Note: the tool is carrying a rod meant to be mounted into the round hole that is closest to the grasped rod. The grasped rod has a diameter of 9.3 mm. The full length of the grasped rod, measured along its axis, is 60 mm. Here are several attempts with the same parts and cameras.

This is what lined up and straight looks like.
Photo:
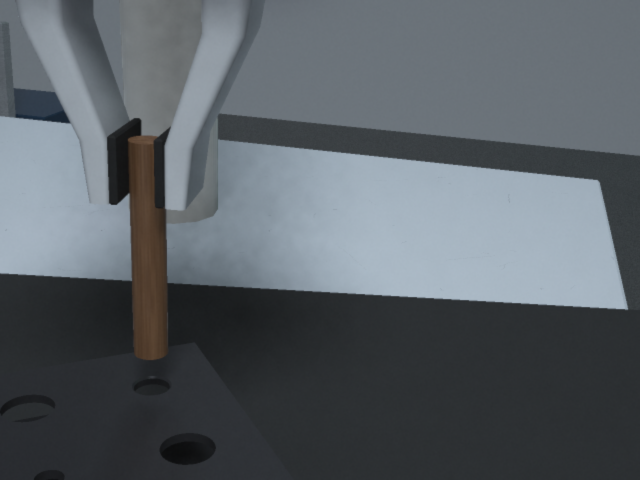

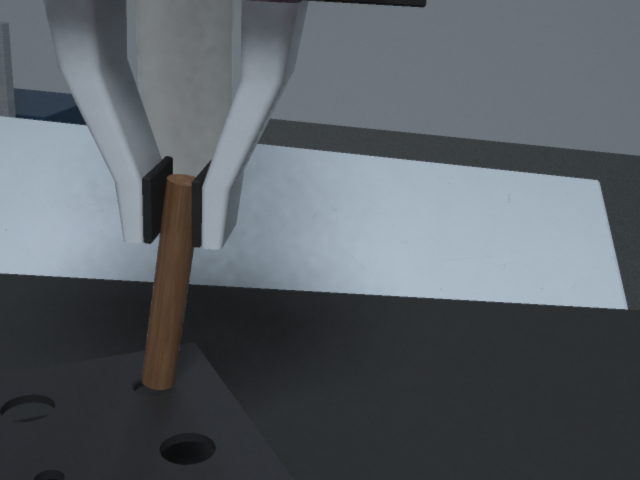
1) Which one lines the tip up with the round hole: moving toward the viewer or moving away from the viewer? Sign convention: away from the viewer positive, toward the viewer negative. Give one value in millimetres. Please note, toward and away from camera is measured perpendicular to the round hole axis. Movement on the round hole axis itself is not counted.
-0.8

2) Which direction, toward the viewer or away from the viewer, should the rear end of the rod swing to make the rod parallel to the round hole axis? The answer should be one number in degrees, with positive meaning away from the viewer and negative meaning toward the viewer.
2

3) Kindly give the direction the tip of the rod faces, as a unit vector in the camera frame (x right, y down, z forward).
[-0.18, 0.92, 0.34]

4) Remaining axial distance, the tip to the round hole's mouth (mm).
0.8 mm

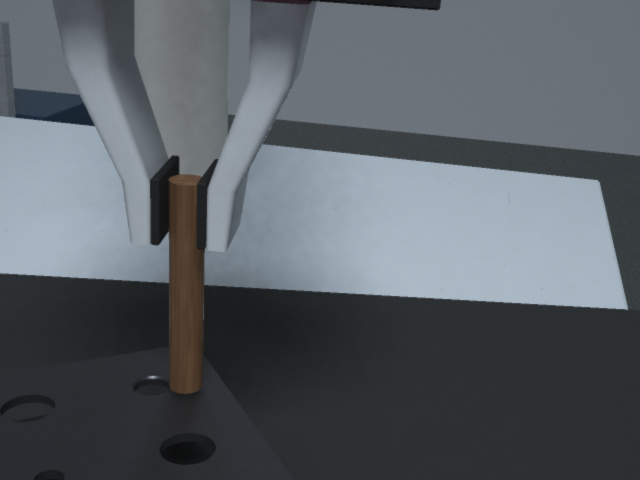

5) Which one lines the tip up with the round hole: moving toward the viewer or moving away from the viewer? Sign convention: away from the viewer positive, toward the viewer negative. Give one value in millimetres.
2.6

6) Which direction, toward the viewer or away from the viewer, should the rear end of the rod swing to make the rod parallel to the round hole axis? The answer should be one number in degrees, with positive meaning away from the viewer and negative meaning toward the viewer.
1

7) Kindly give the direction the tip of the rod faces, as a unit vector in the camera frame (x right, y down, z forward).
[-0.06, 0.93, 0.36]

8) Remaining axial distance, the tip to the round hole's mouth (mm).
1.2 mm

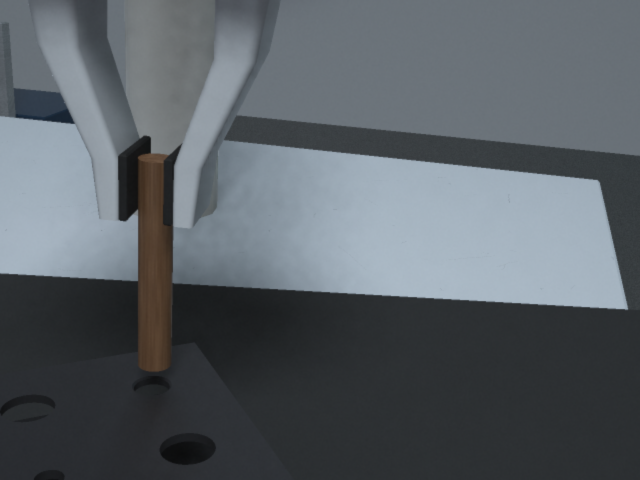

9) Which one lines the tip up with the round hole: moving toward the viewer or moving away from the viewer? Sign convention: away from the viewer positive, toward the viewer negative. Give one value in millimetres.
-3.7

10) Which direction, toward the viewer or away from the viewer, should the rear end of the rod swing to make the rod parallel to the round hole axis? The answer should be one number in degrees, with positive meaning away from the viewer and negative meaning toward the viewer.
0

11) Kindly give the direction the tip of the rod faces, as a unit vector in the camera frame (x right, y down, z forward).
[-0.07, 0.94, 0.34]

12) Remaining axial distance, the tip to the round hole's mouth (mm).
4.9 mm

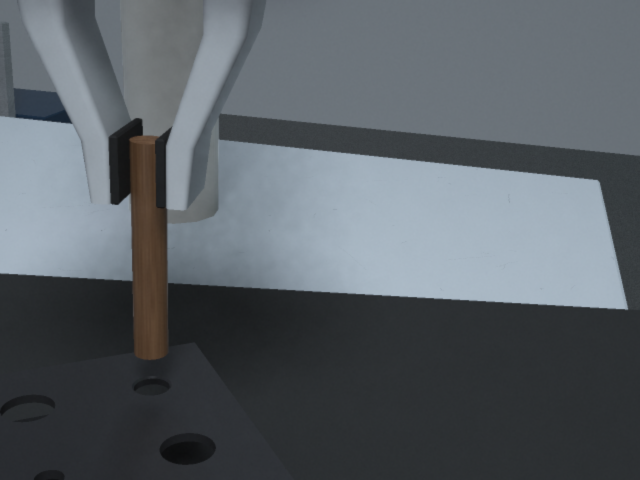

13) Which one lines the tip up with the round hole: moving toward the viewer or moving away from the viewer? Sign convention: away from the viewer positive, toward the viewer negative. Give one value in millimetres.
-0.2

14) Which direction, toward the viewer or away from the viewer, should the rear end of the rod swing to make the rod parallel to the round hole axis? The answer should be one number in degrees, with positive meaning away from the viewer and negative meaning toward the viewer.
0

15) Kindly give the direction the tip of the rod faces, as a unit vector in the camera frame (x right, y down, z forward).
[-0.05, 0.94, 0.34]

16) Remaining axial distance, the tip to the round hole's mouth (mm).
10.5 mm

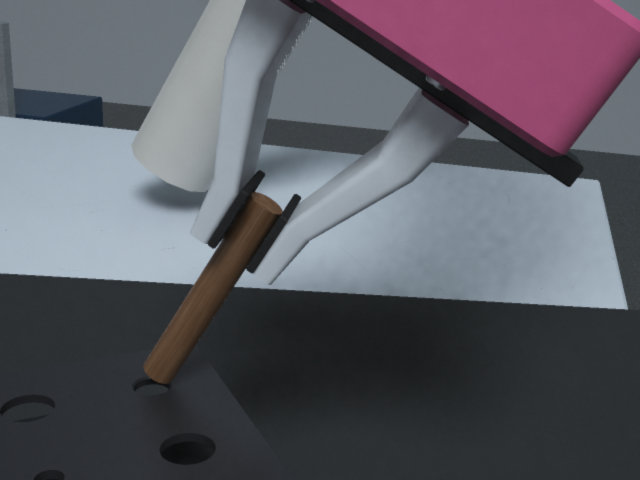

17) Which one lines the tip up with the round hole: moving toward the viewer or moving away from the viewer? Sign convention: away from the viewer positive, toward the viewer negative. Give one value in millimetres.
-1.4

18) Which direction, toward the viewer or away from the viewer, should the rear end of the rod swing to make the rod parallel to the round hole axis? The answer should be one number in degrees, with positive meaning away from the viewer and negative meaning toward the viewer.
9

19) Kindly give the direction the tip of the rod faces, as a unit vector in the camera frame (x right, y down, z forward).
[-0.53, 0.78, 0.34]

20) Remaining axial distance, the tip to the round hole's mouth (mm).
3.4 mm

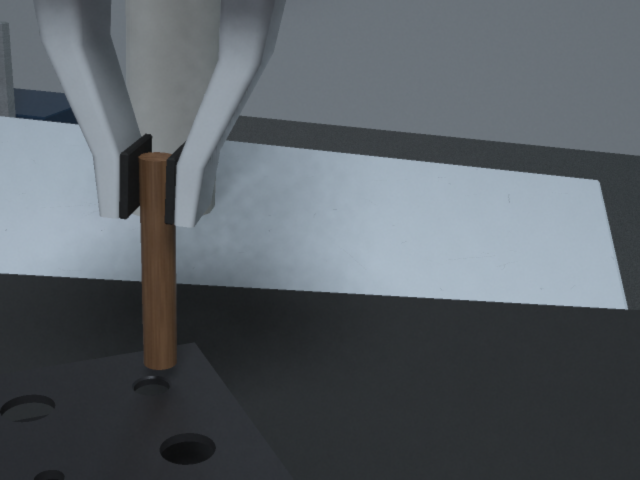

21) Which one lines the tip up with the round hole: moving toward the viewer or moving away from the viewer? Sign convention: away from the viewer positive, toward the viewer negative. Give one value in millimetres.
-4.3

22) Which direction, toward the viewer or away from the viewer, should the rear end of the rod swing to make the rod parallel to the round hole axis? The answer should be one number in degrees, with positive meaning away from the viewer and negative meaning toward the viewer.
0

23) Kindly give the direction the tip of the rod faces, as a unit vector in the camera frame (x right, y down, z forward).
[-0.05, 0.94, 0.34]

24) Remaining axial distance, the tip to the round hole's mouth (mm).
5.0 mm

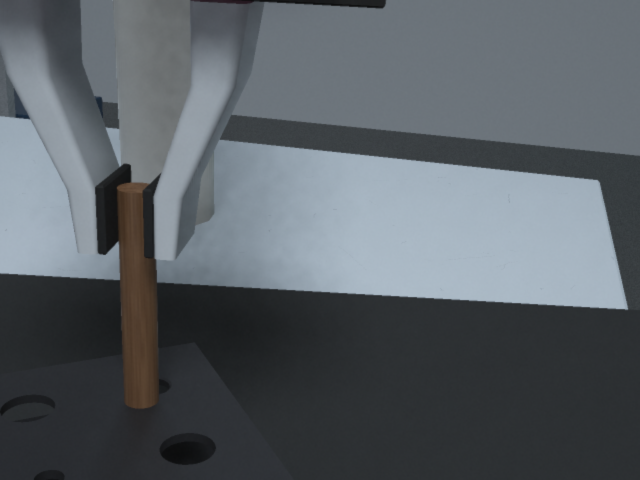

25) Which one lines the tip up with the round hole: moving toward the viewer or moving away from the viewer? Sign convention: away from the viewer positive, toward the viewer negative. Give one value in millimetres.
7.7

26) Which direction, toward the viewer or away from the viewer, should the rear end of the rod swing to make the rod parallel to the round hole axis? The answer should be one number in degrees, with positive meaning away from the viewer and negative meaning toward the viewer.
0

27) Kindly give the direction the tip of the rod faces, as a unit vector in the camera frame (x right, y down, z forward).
[-0.05, 0.94, 0.34]

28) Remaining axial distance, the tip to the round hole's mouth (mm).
0.2 mm
